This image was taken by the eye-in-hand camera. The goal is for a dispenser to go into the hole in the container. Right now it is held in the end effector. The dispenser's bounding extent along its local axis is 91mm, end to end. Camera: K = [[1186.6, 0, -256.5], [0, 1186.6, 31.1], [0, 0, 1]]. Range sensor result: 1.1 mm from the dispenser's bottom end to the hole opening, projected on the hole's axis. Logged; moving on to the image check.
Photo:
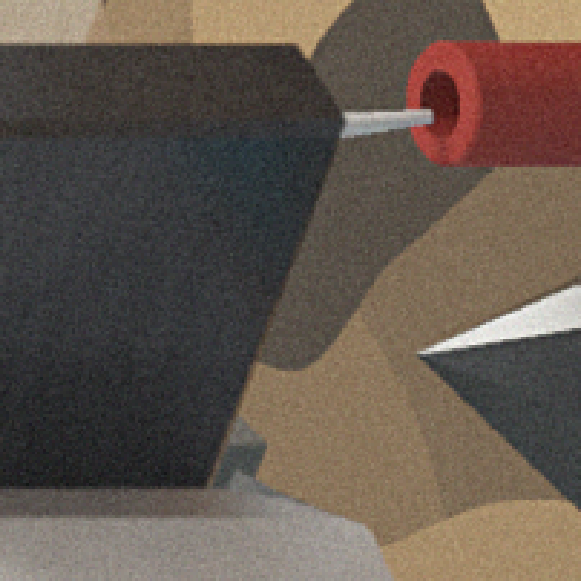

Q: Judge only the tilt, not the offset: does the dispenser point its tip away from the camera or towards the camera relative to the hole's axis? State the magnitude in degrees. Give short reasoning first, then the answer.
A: Tip at [429, 116]
10 mm back along its center line: [337, 126]
If it were straight, that would be at [340, 116]
The difference has a component of 4.1 px away from the camera
At about 4.46 px/mm, that's 4.1 / 4.46 = 0.9 mm
Its back end leans asin(0.9 / 10) = 5° that way, so its tip points towards the camera
Answer: towards, 5°

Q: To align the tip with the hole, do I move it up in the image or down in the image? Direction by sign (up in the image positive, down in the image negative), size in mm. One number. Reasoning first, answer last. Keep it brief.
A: Tip at [429, 116], hole at [439, 104]
Gap along the axis ≈ 1.1 mm
Pushed straight in, it lands at [439, 116]
Its miss has a component of 12.6 px down in the image
Scale that way ≈ 8.97 px/mm
Offset = 12.6 / 8.97 = 1.4 mm
Answer: +1.4

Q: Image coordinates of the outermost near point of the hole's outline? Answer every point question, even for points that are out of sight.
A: [460, 103]

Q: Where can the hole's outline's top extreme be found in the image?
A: [438, 69]

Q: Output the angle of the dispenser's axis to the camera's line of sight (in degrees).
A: 66°

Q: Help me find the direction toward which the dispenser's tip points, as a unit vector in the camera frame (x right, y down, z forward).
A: [0.99, -0.12, -0.08]

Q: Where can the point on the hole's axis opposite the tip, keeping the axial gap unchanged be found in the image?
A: [429, 104]
